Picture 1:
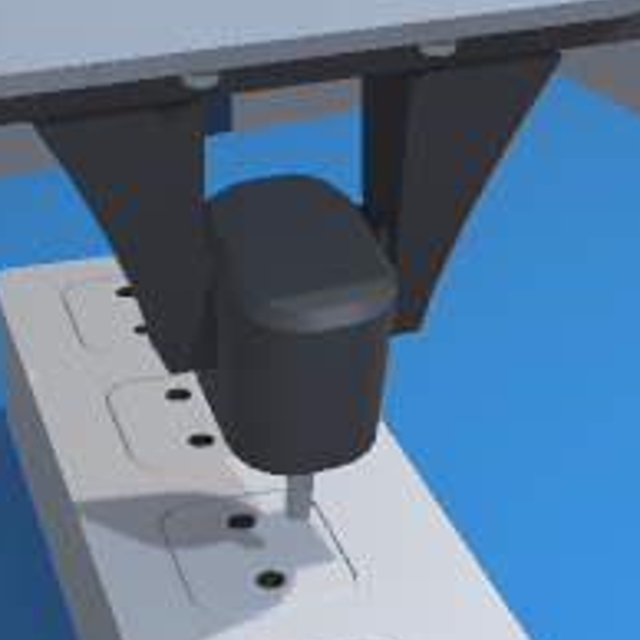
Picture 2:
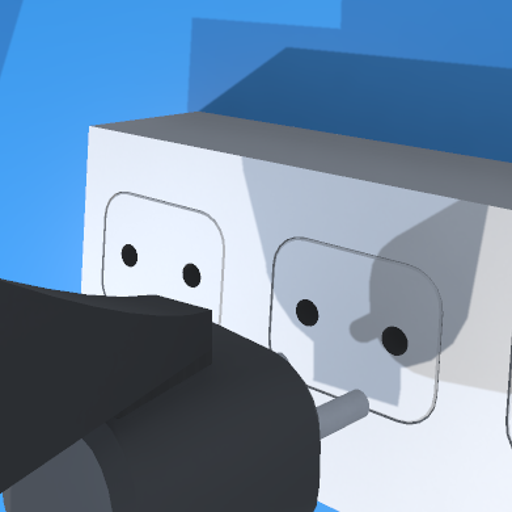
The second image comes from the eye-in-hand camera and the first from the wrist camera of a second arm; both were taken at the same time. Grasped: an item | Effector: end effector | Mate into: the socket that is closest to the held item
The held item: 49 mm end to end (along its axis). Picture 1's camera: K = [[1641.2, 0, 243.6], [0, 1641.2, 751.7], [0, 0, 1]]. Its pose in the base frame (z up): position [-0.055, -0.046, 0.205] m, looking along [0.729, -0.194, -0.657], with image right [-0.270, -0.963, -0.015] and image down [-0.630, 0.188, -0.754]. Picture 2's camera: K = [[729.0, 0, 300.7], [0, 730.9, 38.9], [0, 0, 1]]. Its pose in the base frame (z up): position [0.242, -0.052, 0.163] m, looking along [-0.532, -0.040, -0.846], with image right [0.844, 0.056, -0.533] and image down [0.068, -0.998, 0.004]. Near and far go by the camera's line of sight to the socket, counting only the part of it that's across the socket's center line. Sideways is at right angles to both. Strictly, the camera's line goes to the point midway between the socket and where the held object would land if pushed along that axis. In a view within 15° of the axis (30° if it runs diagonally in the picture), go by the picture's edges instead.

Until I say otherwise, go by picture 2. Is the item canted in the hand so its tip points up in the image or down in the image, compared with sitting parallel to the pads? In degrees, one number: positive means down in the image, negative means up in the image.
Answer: 2
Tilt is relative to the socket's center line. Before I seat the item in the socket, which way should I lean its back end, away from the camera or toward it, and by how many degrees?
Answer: Toward the camera, by 9 degrees.
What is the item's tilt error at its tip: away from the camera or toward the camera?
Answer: The tip is off by 9° toward the camera.
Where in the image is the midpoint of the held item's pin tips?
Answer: [320, 382]
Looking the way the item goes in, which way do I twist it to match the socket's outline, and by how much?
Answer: Clockwise, 3°
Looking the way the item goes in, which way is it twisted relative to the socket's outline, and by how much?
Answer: Counterclockwise, 3°
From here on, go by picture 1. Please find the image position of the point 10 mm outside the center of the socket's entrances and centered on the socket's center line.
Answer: [255, 502]
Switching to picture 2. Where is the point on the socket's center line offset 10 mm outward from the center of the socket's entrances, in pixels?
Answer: [322, 345]
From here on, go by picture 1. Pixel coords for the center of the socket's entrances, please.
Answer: [255, 550]
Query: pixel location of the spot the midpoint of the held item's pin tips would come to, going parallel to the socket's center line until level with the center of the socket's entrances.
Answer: [278, 540]
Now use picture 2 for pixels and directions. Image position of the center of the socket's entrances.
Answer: [349, 326]
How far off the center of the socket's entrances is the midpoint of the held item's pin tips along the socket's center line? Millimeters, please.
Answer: 13.3 mm
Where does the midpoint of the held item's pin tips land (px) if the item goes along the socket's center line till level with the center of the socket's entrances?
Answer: [356, 354]
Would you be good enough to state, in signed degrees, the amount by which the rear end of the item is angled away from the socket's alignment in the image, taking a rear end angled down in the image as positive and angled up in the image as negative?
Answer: -10°
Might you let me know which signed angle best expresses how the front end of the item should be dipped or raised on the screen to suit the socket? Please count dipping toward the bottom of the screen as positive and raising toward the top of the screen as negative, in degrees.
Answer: -10°
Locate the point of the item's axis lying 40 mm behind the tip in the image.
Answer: [114, 470]
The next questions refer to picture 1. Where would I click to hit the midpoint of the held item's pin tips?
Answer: [278, 476]
